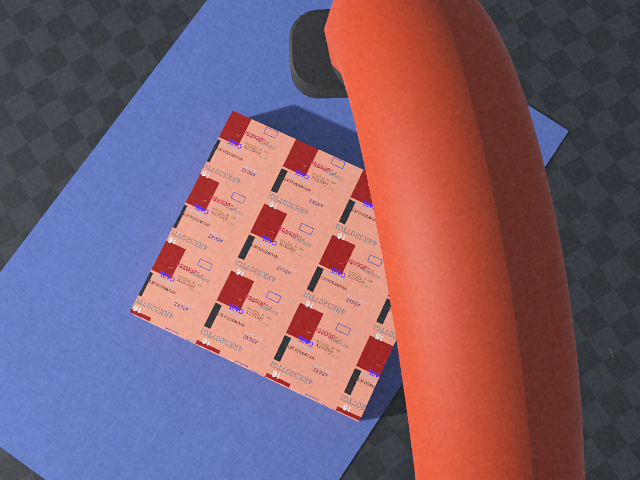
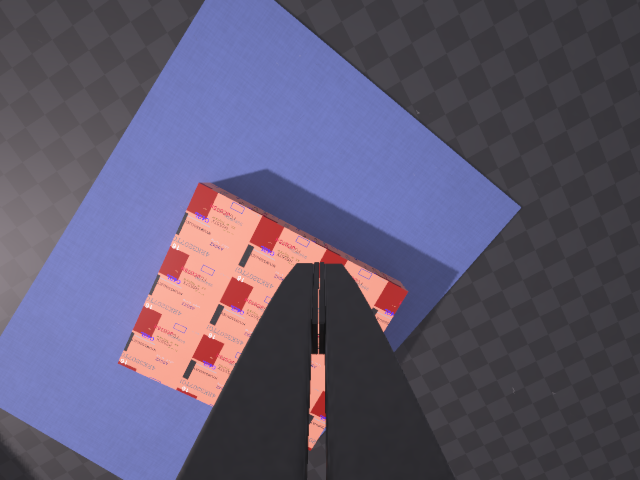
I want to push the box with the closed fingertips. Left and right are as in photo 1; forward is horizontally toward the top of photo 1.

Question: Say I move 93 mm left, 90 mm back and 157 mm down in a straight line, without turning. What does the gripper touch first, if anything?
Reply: The box
